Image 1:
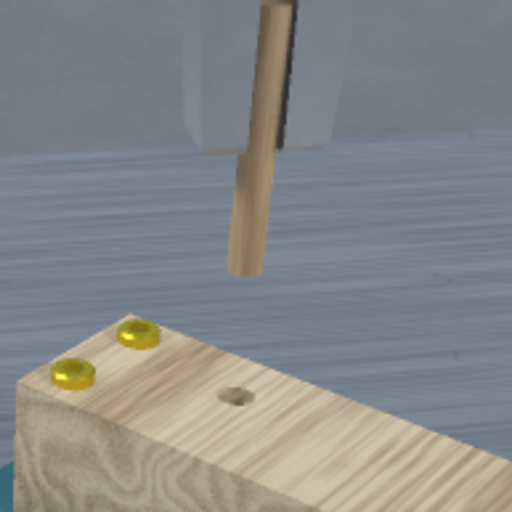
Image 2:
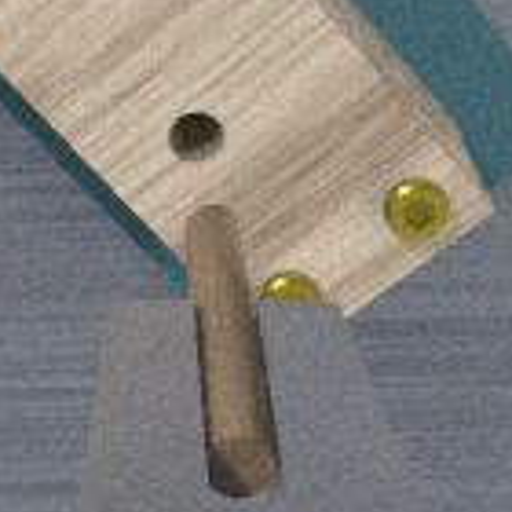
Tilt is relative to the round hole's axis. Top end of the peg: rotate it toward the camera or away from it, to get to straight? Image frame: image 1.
Away
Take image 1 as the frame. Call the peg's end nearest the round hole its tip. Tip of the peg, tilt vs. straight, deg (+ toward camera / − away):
-1.6°
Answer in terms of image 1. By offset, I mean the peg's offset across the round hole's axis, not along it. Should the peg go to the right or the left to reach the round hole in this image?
The right
